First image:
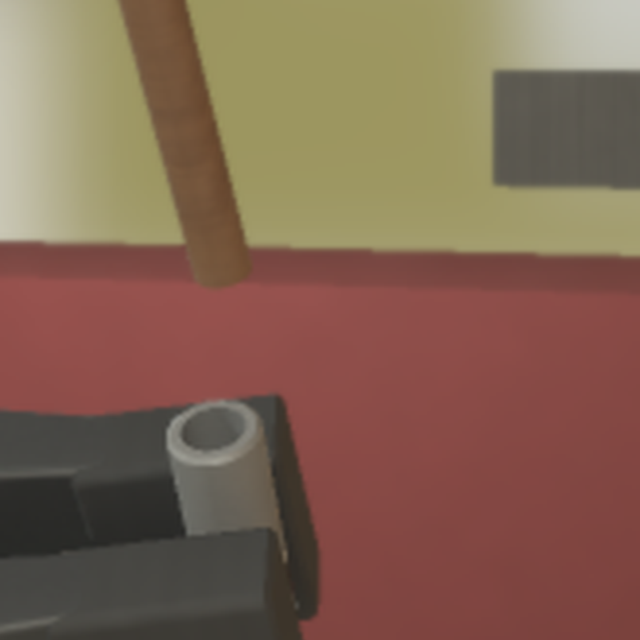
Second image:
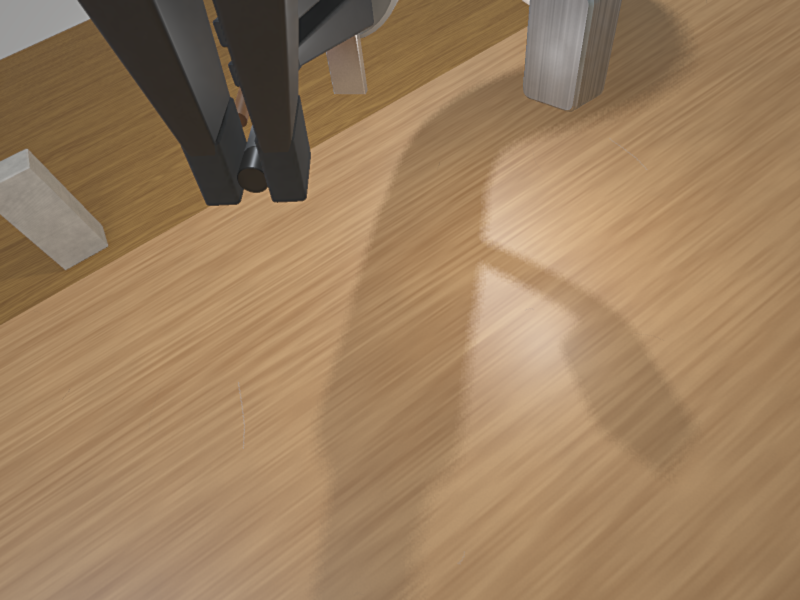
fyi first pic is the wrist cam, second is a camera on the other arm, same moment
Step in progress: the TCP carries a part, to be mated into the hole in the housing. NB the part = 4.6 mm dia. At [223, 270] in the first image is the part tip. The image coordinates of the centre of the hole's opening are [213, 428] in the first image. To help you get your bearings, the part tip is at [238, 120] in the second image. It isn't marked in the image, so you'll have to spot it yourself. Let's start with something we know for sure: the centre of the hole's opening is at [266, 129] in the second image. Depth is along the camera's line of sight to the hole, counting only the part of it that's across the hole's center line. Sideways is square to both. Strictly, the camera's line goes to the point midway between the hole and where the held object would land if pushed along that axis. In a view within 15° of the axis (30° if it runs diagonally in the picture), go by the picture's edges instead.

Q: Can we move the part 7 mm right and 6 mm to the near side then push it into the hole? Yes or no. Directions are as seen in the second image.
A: No. Tilt the part's back end 3° to the far side, pivoting on its tip. Then make that move, and guide it straight in.
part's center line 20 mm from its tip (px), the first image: [165, 51]
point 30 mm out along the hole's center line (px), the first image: [144, 98]
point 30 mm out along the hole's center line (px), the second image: [278, 80]
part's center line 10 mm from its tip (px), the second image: [243, 101]
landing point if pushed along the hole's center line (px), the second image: [233, 135]
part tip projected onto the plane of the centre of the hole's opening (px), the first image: [238, 351]
